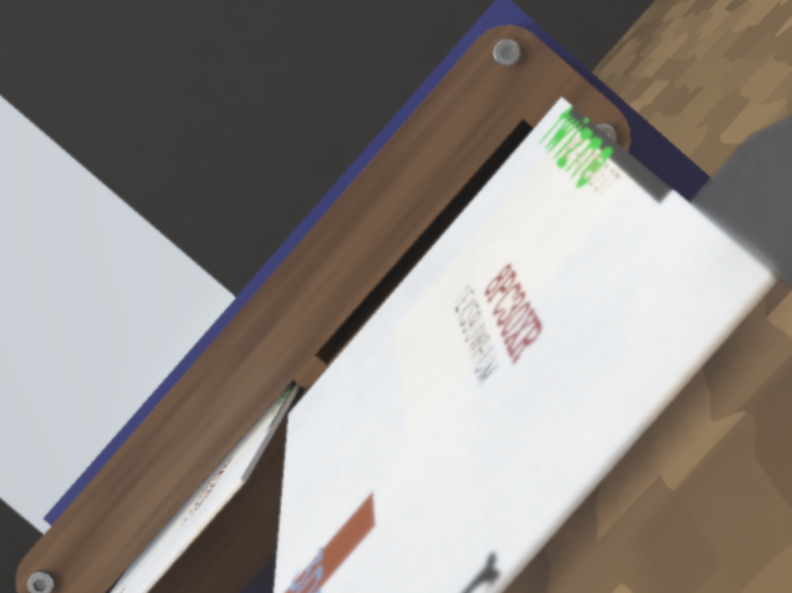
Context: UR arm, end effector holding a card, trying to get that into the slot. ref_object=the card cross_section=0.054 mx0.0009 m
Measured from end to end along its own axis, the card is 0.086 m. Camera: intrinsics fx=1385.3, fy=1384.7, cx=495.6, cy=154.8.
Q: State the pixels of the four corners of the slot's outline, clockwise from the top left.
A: (523, 119), (535, 129), (327, 365), (315, 355)
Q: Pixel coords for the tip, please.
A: (426, 258)
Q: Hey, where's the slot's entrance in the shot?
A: (424, 243)
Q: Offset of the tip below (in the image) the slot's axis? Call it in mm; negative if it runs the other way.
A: -7.5
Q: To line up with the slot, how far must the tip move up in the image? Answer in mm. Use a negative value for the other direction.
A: -7.5
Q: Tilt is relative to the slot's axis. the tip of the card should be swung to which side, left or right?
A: right
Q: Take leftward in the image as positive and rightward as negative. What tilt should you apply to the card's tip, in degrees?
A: -7°
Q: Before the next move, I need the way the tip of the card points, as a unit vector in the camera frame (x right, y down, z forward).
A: [-0.12, -0.18, 0.98]
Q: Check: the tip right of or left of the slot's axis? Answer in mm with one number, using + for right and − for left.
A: 3.7
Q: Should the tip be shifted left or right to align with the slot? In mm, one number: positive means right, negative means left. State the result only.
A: -3.7
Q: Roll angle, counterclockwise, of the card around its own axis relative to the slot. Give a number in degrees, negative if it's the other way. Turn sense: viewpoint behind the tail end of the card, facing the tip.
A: 1
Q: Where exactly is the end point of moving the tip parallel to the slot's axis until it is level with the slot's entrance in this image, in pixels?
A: (445, 200)
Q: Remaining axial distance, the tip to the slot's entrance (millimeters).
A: Hard to tell when looking along the axis: probably 62 to 88 mm. A side view would help.
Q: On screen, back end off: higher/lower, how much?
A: Lower, 6°
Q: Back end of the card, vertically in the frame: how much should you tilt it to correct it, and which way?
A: 6°, up
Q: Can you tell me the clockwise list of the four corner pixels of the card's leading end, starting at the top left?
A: (554, 105), (559, 109), (301, 409), (295, 405)
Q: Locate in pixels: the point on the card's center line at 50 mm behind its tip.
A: (462, 392)
